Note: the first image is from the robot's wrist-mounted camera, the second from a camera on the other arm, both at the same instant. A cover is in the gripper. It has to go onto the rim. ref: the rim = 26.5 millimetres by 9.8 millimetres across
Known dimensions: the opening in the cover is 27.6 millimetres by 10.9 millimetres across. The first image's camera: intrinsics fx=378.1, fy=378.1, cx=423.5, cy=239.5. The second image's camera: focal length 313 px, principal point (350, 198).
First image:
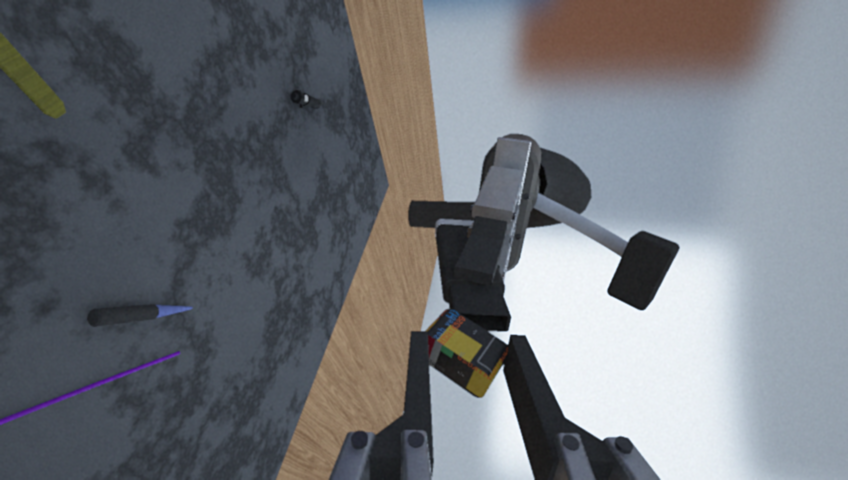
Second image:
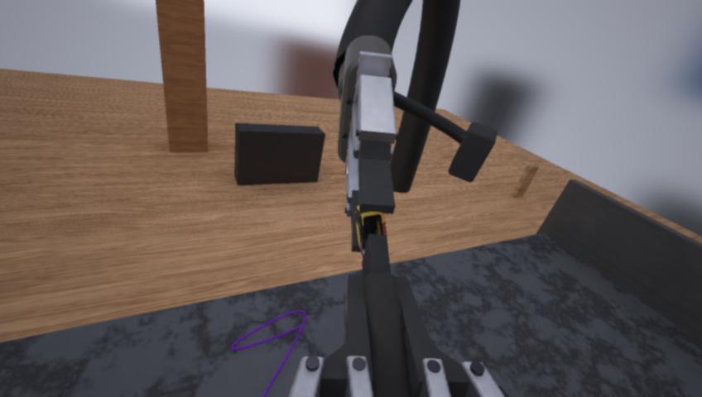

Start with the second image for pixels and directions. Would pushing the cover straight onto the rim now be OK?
Not yet. Tilt the cover's back end 10 deg right and 33 deg closer to the camera, pivoting on its leading end. Roll it 11 deg counterclockwise, as seen from its back end. Move the cover 0.8 mm left and 6.2 mm closer to the camera. Then guide it straight on.
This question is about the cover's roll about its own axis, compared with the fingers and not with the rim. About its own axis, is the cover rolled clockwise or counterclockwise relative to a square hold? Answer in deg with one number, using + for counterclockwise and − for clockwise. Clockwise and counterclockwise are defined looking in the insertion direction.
-10
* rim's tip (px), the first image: (481, 322)
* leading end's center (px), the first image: (473, 336)
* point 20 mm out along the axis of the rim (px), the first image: (489, 353)
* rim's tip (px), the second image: (373, 250)
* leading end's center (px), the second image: (374, 238)
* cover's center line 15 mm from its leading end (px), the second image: (369, 230)
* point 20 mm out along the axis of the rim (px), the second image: (371, 221)
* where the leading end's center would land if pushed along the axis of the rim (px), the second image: (375, 256)
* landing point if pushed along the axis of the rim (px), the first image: (469, 318)
